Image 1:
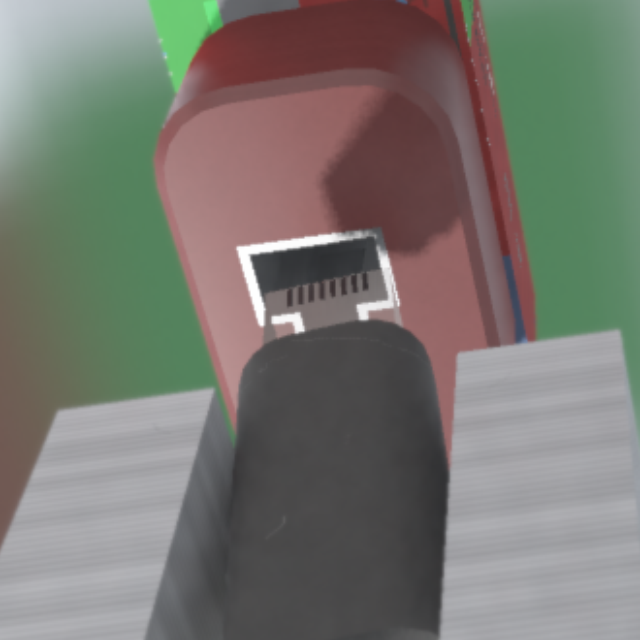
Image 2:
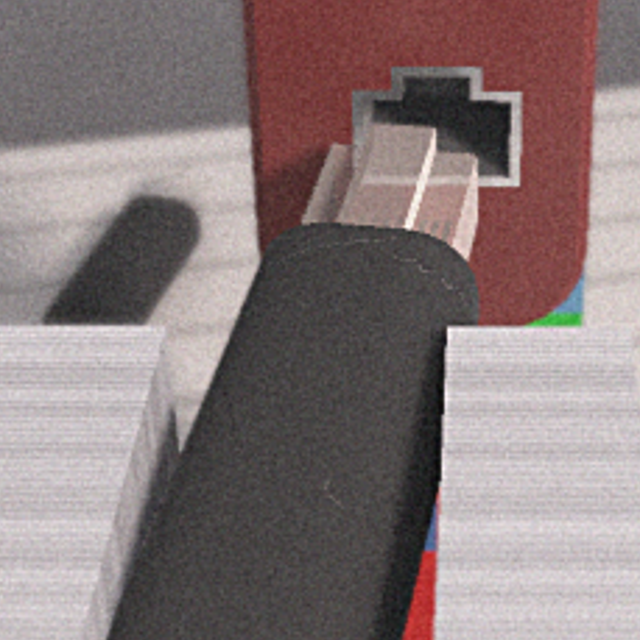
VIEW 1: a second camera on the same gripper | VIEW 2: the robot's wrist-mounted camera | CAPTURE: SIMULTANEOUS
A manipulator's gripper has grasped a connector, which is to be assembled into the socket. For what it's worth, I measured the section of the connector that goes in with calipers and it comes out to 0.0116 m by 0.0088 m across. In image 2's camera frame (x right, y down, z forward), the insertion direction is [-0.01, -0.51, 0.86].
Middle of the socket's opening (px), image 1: (319, 277)
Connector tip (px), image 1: (335, 310)
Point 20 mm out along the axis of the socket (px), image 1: (295, 396)
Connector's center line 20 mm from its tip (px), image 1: (340, 420)
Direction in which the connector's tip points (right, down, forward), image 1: [-0.13, -0.43, 0.89]
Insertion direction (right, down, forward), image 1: [-0.01, -0.51, 0.86]
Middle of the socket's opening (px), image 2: (437, 138)
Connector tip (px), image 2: (406, 181)
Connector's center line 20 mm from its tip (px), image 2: (357, 333)
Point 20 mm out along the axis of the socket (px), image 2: (429, 266)
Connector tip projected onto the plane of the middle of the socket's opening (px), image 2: (409, 140)
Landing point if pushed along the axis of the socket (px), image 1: (342, 271)

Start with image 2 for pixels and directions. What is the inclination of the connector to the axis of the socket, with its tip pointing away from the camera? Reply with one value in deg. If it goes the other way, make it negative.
-4

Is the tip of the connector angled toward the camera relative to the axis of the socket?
Yes

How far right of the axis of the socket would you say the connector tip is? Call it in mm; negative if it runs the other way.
-2.3

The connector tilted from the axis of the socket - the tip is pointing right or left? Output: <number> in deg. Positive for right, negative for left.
+7

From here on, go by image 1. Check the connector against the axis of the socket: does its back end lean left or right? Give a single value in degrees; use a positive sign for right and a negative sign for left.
+6

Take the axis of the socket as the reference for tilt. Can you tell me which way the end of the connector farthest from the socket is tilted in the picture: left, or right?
Right
